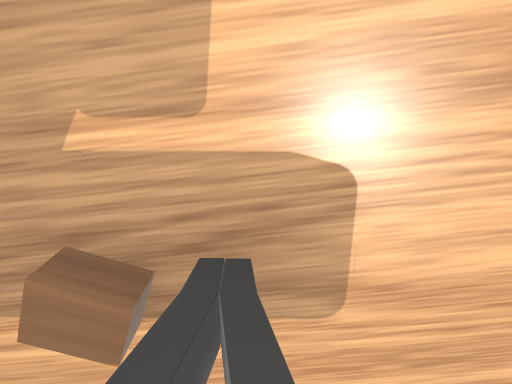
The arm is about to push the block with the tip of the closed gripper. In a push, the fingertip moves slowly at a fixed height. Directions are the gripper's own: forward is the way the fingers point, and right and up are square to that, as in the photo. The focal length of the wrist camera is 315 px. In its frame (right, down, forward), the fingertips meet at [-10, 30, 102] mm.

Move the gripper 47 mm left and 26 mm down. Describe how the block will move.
It slides, and turns clockwise by about 35° (seen from above).
